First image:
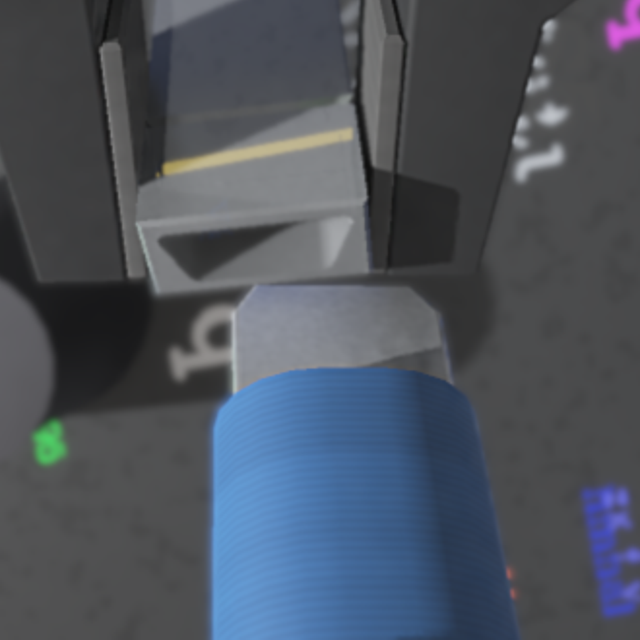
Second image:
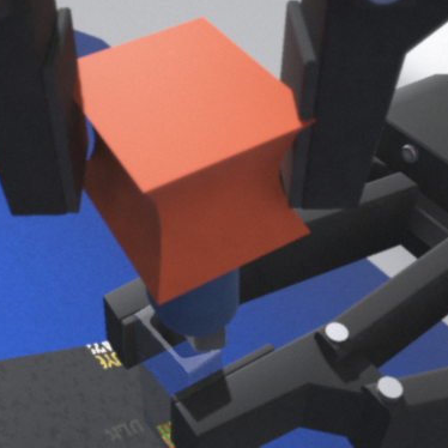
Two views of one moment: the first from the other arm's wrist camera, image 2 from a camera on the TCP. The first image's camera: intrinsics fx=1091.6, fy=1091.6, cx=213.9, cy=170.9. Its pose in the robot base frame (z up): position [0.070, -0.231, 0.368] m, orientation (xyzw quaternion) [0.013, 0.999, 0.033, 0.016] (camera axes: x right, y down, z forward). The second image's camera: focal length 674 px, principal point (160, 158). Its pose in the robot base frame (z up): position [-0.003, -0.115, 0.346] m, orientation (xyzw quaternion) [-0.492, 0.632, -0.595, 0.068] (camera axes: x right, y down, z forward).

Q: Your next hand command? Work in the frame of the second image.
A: Twist the held part 9.4° anticlockwise, as seen from its rear end. Move the held part 4 mm to the left and 4 mm away from the viewer. Then push it straight in.
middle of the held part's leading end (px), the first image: (331, 304)
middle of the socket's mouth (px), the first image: (257, 251)
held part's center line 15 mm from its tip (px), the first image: (348, 481)
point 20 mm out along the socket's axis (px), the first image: (263, 463)
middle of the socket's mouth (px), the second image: (176, 332)
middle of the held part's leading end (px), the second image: (194, 329)
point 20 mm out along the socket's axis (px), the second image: (173, 268)
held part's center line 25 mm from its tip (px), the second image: (188, 245)
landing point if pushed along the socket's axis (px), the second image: (194, 349)
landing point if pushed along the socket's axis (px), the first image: (325, 241)
